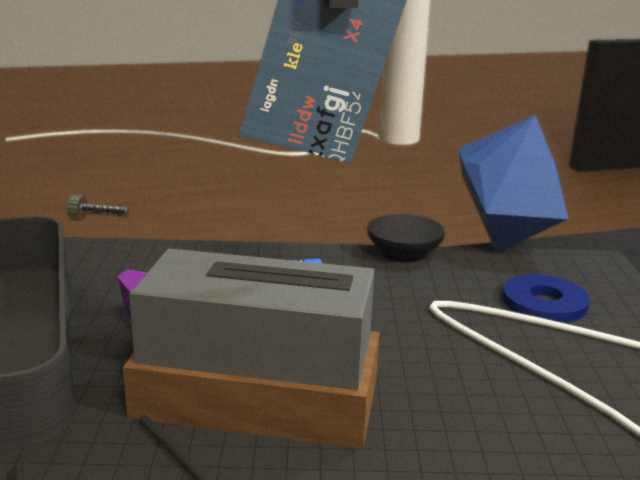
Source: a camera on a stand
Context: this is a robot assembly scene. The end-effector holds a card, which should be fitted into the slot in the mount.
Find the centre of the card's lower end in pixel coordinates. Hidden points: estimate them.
[295, 149]
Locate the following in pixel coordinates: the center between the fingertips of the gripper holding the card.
[338, 4]
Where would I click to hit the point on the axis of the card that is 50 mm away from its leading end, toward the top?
[329, 43]
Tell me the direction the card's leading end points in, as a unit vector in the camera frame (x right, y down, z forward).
[-0.30, 0.89, 0.35]
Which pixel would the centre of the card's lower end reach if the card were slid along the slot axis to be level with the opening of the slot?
[294, 261]
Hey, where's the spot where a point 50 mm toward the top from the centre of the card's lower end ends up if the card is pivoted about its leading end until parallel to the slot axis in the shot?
[297, 38]
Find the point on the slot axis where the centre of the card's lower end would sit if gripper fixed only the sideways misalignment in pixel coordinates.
[281, 158]
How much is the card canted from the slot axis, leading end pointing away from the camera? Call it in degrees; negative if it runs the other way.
-1.4
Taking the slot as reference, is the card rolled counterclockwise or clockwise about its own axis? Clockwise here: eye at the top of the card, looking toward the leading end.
counterclockwise
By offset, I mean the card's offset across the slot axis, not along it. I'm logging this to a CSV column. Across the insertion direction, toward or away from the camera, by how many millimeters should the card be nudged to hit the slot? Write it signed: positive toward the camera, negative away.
14
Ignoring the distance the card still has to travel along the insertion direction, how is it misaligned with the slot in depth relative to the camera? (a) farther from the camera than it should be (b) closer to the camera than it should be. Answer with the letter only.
a
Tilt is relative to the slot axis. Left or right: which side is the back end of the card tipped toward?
Right
